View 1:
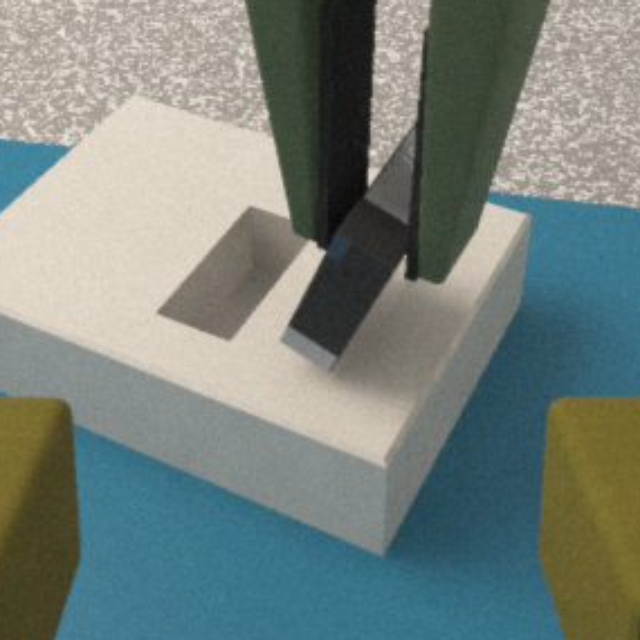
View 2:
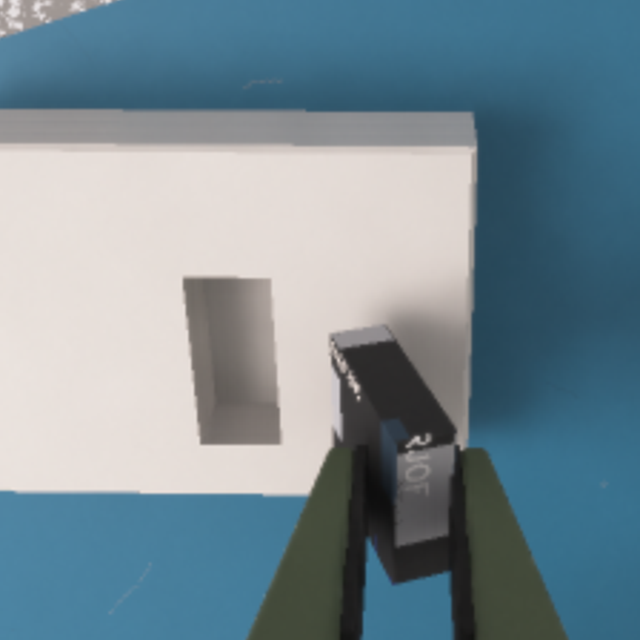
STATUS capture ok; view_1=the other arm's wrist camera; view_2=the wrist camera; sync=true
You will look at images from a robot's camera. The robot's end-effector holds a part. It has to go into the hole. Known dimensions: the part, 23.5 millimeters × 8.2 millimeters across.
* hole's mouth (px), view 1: [240, 269]
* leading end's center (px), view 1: [342, 300]
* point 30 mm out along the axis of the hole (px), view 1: [229, 109]
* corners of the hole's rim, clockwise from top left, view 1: [249, 205], [319, 228], [230, 341], [155, 313]
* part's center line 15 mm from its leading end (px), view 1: [374, 244]
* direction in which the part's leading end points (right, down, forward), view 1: [-0.27, 0.57, 0.78]
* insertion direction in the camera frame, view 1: [0.01, 0.77, 0.63]
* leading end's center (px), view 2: [357, 396]
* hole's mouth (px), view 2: [234, 364]
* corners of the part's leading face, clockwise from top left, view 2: [329, 332], [384, 323], [383, 455], [333, 465]
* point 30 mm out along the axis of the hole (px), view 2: [194, 473]
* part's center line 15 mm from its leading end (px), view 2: [390, 454]
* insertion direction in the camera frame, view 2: [0.01, -0.47, 0.88]
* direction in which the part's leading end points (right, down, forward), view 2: [-0.34, -0.52, 0.78]
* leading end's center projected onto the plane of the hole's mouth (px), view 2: [359, 383]
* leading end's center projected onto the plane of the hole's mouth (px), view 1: [342, 320]
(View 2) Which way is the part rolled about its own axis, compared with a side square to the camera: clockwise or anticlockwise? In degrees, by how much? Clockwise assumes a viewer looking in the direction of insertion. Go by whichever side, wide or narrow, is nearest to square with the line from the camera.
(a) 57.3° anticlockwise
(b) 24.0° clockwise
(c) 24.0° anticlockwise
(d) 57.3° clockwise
b
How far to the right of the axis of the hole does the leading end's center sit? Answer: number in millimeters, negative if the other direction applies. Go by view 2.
19.0
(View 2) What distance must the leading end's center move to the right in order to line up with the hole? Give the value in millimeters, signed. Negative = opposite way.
-19.0
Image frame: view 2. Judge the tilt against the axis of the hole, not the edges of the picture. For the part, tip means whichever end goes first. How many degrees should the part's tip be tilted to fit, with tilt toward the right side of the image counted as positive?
21.5°
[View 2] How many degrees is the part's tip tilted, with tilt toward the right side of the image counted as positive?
-21.5°
